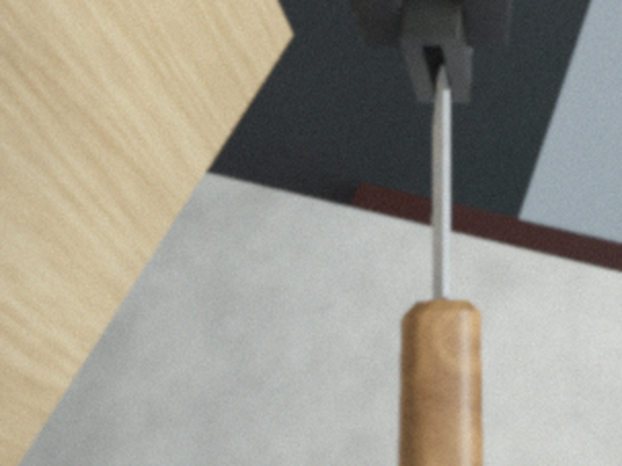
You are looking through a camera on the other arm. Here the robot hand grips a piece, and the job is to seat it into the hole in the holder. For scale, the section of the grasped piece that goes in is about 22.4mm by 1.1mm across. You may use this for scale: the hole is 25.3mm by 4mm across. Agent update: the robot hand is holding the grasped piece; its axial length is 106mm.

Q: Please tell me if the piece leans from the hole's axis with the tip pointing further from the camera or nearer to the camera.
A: nearer
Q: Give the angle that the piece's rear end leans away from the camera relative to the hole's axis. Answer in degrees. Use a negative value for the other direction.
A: 2
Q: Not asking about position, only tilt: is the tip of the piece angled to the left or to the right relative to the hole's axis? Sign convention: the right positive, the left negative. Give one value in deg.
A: -3
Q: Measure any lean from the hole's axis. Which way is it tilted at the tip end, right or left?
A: left
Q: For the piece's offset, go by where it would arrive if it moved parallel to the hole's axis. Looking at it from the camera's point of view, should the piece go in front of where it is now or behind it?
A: behind
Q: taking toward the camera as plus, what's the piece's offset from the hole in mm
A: +3.1 mm
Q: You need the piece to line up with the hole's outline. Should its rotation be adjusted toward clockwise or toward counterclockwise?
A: It should be adjusted toward counterclockwise.
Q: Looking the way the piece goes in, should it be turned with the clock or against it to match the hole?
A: Against it
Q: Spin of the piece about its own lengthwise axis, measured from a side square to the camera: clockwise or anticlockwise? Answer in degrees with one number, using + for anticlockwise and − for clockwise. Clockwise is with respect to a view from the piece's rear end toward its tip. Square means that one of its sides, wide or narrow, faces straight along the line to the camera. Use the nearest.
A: -5
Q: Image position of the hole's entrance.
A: (437, 72)
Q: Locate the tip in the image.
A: (440, 72)
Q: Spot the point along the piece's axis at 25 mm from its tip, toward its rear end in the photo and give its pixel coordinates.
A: (440, 195)
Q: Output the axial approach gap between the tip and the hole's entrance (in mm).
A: 1.2
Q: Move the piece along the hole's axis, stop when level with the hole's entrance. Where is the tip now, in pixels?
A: (441, 66)
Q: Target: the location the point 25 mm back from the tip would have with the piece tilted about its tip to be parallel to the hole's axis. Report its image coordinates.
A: (434, 193)
